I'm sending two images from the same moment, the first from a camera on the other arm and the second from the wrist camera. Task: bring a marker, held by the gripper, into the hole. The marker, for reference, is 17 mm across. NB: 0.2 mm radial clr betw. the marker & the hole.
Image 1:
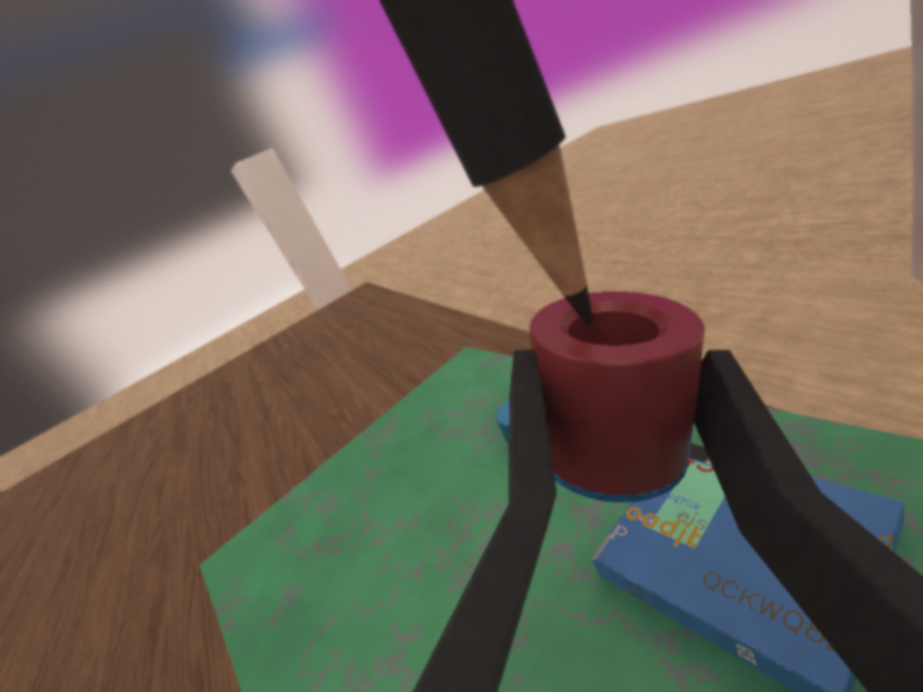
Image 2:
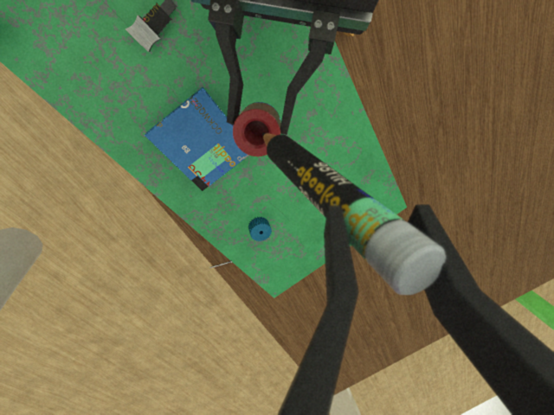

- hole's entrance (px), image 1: [612, 321]
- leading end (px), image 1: [589, 323]
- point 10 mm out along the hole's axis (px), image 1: [613, 273]
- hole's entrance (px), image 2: [256, 133]
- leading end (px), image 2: [263, 133]
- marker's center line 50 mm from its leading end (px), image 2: [290, 157]
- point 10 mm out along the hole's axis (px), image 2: [255, 137]
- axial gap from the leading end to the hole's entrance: 0.5 mm
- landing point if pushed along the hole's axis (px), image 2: [263, 133]
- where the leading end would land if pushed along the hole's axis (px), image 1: [589, 325]
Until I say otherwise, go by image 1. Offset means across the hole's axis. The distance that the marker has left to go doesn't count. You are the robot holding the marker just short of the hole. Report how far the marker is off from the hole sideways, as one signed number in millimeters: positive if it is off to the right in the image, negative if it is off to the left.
-4.3 mm
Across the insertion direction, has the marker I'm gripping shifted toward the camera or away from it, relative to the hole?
It has shifted toward the camera.
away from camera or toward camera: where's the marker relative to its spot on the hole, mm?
toward camera, 2.0 mm
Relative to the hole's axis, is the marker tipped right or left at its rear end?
left
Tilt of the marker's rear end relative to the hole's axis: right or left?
left
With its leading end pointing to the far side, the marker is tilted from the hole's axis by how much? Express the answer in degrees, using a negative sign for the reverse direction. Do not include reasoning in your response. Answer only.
7
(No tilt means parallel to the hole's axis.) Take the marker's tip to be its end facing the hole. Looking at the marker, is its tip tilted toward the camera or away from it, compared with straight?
away
